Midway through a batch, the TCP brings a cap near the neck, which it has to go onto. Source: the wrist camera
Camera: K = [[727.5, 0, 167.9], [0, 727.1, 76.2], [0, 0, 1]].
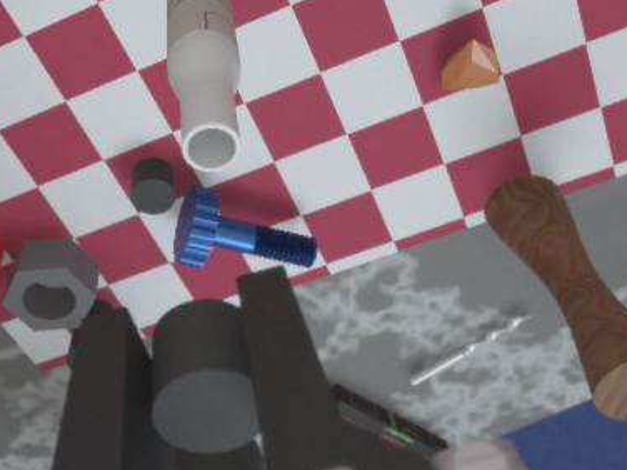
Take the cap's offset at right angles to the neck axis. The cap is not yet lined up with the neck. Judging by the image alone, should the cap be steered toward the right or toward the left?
Toward the right
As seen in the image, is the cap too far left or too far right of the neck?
Too far left
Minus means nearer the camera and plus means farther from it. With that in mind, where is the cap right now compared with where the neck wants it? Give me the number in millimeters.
+9.1 mm
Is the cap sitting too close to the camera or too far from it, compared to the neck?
Too far
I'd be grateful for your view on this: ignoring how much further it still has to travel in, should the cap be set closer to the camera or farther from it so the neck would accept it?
closer
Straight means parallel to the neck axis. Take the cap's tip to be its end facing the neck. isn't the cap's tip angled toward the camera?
no
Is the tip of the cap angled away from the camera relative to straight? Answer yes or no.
yes
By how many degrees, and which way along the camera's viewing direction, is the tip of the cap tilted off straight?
4° away from the camera
